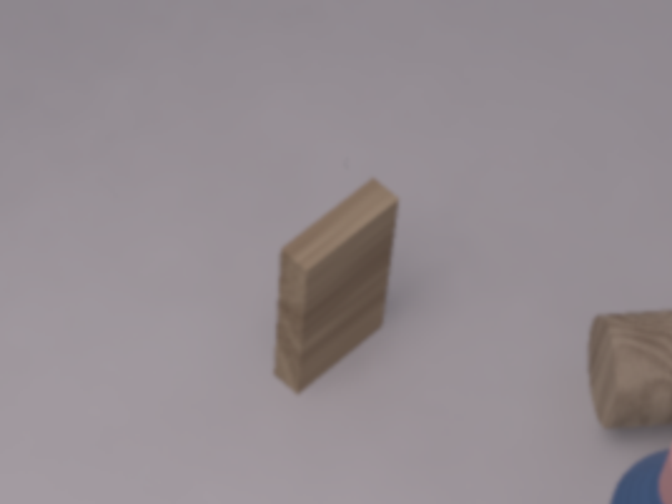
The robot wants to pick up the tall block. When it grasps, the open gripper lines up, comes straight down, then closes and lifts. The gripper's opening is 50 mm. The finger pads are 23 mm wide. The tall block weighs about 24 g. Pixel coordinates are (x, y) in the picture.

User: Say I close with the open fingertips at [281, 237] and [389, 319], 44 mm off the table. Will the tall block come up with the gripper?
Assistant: Yes.
